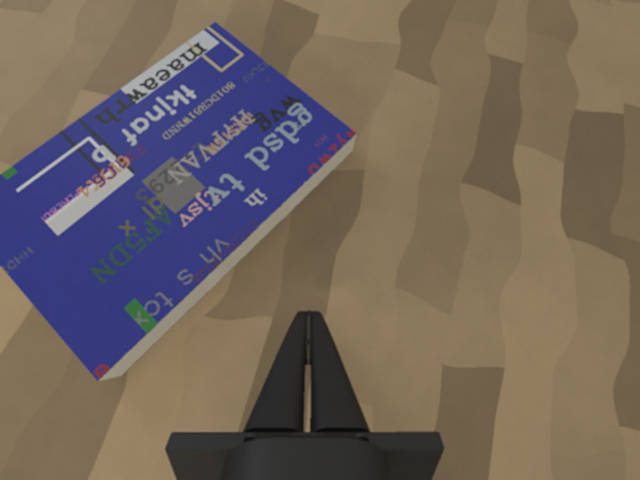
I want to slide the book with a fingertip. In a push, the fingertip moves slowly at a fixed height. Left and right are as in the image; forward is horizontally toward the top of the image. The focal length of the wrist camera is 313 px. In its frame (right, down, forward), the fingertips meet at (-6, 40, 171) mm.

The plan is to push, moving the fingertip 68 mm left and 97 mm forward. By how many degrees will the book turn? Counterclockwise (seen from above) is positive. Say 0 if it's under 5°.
17
